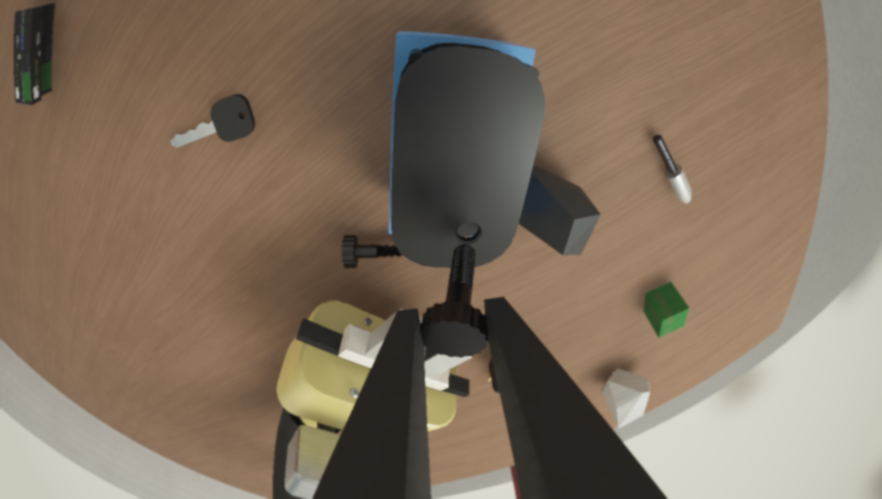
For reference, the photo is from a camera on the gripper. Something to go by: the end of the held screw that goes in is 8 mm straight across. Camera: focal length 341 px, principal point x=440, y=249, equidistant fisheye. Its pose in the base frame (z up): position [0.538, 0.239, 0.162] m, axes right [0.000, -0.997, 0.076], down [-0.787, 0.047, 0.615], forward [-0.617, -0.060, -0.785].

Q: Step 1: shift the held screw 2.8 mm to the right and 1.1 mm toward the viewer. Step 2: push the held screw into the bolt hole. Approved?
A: Not yet. Swing the held screw's rear end 13° to the right, pivoting on its leading end. Then make that move, and guide it straight in.
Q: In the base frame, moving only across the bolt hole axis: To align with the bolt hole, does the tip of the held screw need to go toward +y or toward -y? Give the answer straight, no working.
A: -y
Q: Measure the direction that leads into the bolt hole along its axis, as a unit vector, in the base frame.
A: [0.00, 0.00, -1.00]
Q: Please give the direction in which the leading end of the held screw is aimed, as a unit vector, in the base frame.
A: [0.08, -0.21, -0.97]
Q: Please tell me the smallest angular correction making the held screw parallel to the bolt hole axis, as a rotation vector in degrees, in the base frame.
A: [12, 5, 0]
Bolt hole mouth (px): x=468, y=233
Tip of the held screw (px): x=464, y=252
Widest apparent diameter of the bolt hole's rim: 23 px
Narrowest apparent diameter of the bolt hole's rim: 18 px
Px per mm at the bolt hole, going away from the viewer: 2.2
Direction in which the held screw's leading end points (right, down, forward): [0.14, -0.67, 0.73]
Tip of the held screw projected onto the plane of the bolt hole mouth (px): x=461, y=237
